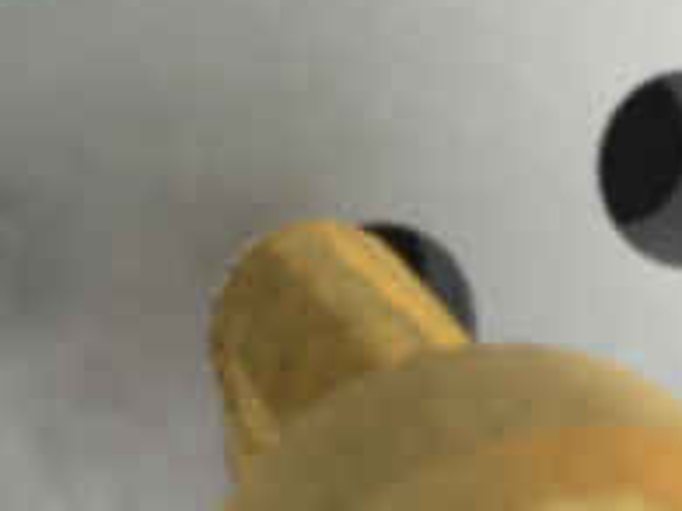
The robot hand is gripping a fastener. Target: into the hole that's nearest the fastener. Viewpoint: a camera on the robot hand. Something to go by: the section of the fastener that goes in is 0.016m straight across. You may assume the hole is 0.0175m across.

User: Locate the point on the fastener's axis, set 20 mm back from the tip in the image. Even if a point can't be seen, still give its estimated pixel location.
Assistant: (343, 391)

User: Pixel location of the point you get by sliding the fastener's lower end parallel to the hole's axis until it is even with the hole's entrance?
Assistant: (292, 284)

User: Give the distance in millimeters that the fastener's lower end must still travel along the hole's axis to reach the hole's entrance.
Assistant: Can't tell exactly when looking along the axis: probably 15 to 30 mm. A side view would settle it.

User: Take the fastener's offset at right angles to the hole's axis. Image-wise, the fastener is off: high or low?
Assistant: High

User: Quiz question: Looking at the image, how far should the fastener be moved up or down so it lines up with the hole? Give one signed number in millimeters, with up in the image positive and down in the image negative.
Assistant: -3.9 mm

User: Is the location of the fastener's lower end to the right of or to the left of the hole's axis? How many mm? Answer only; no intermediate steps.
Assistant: 7.5 mm left

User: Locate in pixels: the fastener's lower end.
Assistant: (311, 325)

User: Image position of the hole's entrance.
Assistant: (378, 328)
